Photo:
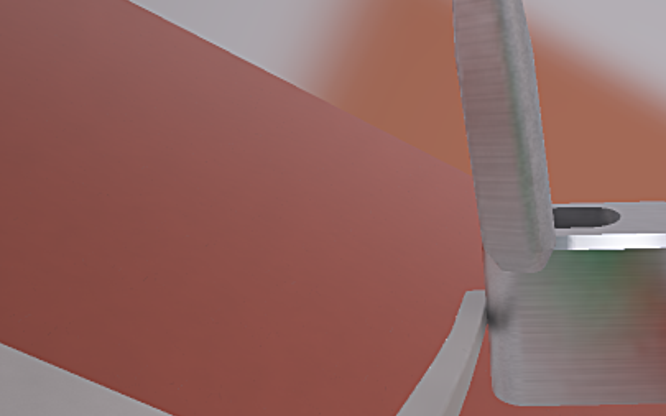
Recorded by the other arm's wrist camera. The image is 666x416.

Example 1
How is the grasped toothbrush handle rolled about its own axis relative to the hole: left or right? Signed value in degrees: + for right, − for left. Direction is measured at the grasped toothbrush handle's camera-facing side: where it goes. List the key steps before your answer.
Across its leading end, its midline runs from [503, 265] to [541, 269]
Matched to the hole, that would run from [498, 270] to [546, 265]
So it's rolled about 31° left
Final answer: -31
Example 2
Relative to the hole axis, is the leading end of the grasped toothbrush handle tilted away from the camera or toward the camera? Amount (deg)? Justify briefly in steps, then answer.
Leading end at [522, 267]
30 mm back along its center line: [498, 88]
If it were straight, that would be at [512, 88]
The difference has a component of 1.9 px away from the camera
At about 0.89 px/mm, that's 1.9 / 0.89 = 2.1 mm
Its tail end leans asin(2.1 / 30) = 4° that way, so its leading end points toward the camera
Final answer: Toward, 4°
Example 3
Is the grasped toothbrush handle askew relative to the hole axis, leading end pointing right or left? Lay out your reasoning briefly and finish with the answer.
Leading end at [522, 267]
30 mm back along its center line: [498, 88]
If it were straight, that would be at [512, 88]
The difference has a component of 15.1 px left
At about 6.42 px/mm, that's 15.1 / 6.42 = 2.4 mm
Its tail end leans asin(2.4 / 30) = 5° that way, so its leading end points right
Final answer: Right
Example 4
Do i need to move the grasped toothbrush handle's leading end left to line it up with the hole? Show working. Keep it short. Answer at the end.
Leading end at [522, 267], hole at [572, 217]
Gap along the axis ≈ 0.6 mm
Pushed straight in, it lands at [522, 271]
Its miss has a component of 51.4 px left
Scale that way ≈ 5.33 px/mm
Offset = 51.4 / 5.33 = 9.6 mm
Final answer: No
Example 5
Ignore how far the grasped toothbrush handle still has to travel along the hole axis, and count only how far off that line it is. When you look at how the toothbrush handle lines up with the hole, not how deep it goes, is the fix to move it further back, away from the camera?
Yes
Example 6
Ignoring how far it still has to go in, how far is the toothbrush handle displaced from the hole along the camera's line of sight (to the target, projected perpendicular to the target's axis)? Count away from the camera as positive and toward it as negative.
-27.5 mm
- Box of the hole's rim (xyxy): [523, 206, 620, 228]
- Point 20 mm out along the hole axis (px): [569, 122]
